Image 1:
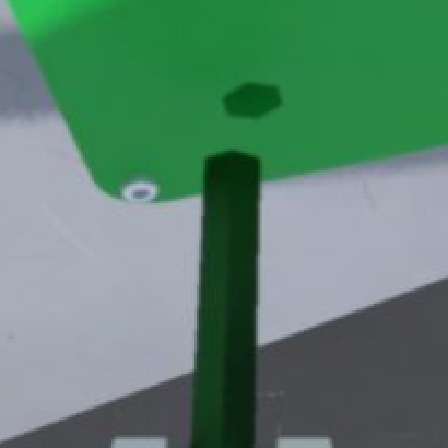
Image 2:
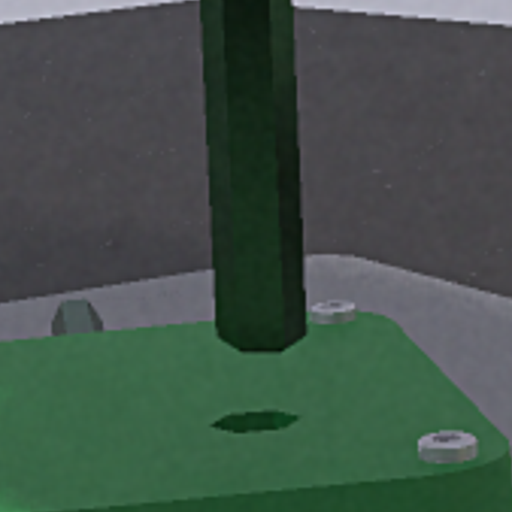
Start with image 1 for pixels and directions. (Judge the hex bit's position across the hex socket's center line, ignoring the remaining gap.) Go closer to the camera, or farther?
Closer.
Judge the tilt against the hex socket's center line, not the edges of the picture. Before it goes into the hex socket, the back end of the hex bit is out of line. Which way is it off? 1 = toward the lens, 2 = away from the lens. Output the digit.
2
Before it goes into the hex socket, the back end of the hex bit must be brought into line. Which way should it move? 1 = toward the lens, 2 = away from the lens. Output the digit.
1
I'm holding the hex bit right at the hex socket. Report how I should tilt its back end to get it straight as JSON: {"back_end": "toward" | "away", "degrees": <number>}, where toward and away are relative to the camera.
{"back_end": "toward", "degrees": 3}
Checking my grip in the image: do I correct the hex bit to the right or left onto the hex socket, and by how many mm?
Right, 3 mm
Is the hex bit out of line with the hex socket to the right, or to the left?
left
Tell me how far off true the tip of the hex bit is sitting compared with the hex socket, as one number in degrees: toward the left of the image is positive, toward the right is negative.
-9°
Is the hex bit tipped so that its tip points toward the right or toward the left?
Its tip points toward the right.
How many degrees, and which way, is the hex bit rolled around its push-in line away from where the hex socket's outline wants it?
8° clockwise.
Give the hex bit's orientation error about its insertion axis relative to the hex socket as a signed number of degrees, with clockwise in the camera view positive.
8°
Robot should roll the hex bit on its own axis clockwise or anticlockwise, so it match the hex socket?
anticlockwise
